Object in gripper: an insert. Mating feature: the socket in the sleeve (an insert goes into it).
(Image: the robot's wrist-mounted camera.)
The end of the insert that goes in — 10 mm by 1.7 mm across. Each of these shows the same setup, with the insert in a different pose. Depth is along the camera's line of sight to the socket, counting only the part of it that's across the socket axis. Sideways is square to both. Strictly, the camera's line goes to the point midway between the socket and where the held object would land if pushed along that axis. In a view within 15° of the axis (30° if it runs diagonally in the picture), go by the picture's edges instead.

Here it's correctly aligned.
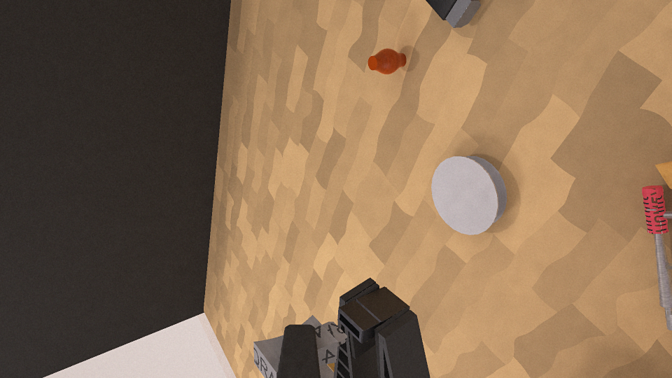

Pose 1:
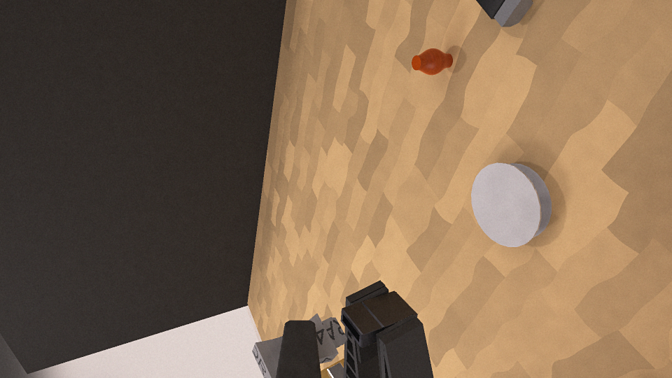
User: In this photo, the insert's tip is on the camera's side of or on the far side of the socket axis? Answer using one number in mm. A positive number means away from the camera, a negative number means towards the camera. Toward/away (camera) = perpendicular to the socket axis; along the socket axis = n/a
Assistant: +4.1

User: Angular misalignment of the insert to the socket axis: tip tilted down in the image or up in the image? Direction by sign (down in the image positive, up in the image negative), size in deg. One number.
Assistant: -6.8

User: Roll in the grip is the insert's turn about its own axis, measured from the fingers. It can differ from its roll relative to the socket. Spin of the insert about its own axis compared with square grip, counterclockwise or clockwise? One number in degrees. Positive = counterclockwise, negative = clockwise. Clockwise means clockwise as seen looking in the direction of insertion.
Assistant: -28.9

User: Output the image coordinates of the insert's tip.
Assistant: (340, 328)

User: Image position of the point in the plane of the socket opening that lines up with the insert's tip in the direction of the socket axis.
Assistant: (345, 327)

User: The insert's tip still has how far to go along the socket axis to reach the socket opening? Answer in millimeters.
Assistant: 1.9 mm

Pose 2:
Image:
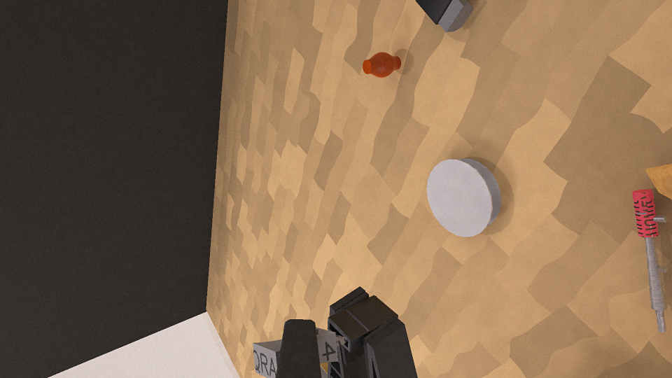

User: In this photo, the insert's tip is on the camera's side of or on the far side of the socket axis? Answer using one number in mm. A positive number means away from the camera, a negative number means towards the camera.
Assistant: -3.9

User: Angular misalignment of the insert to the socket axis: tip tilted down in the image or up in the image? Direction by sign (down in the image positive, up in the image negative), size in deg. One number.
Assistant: +7.1

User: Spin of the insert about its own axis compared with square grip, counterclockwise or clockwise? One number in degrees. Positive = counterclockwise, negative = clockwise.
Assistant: +28.0

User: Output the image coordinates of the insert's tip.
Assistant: (339, 337)

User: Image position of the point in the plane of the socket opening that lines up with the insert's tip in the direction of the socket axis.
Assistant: (343, 335)

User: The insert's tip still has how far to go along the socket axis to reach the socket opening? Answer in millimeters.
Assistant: 2.1 mm

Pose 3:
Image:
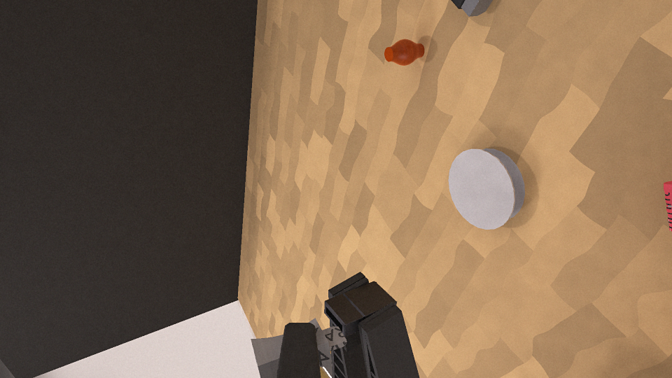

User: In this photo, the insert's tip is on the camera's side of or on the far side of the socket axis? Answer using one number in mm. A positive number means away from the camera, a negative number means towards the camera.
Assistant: -6.9

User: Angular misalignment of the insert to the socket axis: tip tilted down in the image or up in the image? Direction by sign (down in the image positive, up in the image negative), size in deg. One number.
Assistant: +5.0

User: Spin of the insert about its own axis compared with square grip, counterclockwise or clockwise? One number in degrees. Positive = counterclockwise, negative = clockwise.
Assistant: +11.3

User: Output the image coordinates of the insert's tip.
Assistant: (342, 334)

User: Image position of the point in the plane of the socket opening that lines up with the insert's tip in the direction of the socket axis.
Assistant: (347, 332)

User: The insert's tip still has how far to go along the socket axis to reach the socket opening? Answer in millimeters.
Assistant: 2.1 mm

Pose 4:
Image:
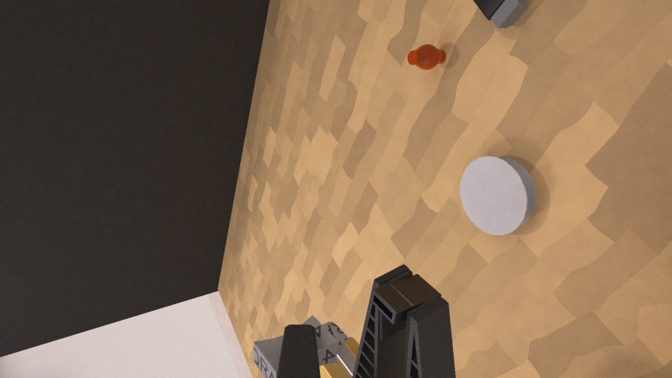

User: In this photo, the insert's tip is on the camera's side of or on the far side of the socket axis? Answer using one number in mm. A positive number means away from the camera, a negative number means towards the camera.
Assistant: +1.4

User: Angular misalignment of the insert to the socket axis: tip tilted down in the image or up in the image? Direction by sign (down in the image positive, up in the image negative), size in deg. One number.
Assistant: -4.3

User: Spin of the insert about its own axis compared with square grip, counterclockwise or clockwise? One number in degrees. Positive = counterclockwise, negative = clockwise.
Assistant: 0.0

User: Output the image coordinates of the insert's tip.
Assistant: (340, 330)

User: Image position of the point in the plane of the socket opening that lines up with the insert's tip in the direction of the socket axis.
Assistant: (382, 313)

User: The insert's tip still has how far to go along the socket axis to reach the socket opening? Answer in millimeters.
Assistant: 19.5 mm

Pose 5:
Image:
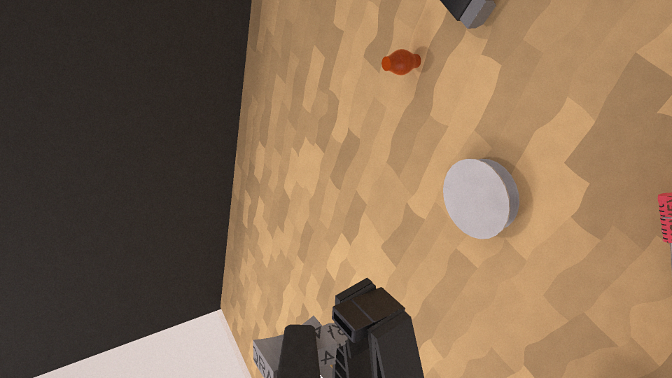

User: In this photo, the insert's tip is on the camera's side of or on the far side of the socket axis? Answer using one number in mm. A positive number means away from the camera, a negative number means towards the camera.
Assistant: -1.0

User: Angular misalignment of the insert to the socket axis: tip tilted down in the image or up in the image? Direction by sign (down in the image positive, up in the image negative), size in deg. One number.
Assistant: 0.0

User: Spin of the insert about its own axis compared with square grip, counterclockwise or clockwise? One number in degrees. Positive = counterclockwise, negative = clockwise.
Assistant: 0.0

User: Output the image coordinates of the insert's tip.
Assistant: (340, 331)

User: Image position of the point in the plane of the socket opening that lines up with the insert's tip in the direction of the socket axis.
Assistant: (345, 329)

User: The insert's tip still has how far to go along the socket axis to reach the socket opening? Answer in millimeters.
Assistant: 2.2 mm
